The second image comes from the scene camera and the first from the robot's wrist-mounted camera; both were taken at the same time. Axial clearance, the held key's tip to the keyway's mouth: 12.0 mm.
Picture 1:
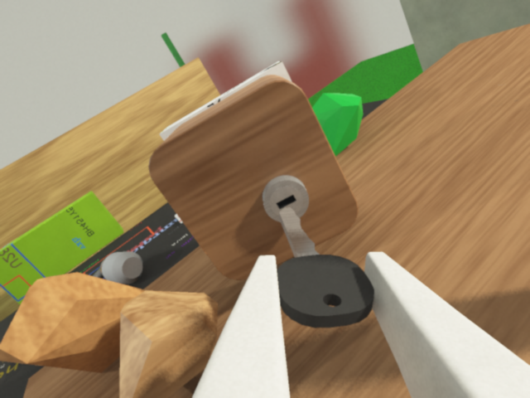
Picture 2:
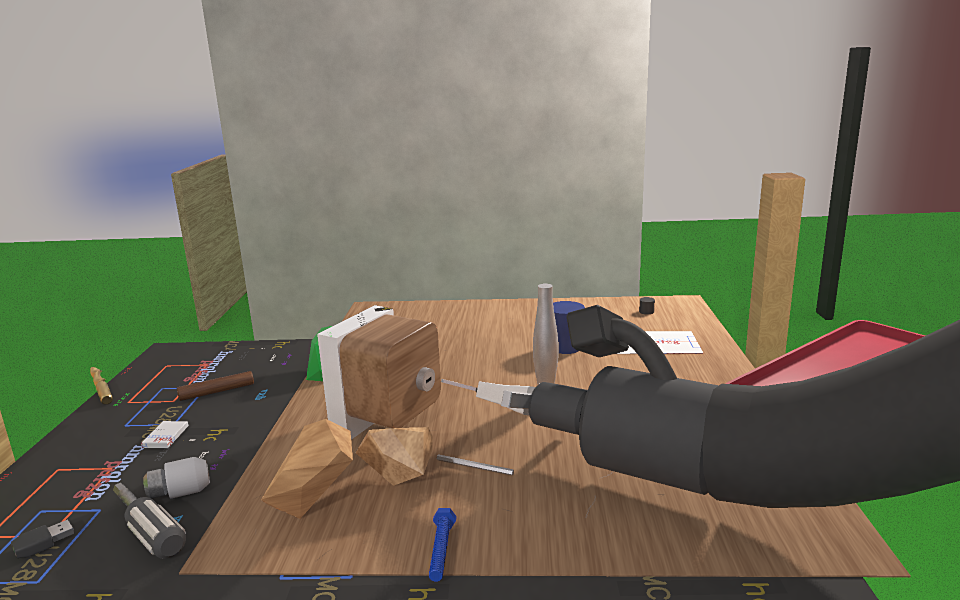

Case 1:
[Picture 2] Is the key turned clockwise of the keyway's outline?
Yes.
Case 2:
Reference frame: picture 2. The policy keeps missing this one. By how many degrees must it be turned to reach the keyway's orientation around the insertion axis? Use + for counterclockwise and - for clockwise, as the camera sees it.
28°
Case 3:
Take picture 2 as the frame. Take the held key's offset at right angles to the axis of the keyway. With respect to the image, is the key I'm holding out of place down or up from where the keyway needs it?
up
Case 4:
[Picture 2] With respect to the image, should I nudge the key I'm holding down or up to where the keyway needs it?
down
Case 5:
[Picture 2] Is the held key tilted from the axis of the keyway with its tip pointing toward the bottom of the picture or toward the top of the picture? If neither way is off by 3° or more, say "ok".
ok
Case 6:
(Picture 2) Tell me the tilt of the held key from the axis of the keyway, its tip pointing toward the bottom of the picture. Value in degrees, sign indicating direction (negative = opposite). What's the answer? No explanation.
-1
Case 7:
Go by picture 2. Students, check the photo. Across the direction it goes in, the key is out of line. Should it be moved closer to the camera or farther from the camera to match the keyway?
Farther
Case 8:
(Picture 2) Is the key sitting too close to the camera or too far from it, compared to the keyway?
Too close
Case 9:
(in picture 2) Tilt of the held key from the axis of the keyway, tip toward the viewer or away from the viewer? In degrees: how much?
Toward, 5°
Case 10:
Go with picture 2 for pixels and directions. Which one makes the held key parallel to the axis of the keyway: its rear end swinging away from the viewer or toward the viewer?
Toward
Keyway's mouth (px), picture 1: (286, 201)
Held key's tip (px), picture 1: (287, 210)
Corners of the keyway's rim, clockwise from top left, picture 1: (275, 203), (293, 194), (296, 200), (279, 209)
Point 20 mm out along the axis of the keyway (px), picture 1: (293, 226)
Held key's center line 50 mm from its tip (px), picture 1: (336, 315)
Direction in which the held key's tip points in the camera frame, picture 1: [-0.14, -0.41, 0.90]
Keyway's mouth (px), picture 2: (428, 380)
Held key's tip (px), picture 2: (441, 380)
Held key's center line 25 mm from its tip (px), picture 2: (471, 388)
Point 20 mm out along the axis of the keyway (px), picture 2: (451, 385)
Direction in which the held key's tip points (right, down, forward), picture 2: [-0.90, -0.18, 0.40]
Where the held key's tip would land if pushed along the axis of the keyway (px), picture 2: (428, 377)
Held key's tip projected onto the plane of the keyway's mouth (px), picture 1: (283, 197)
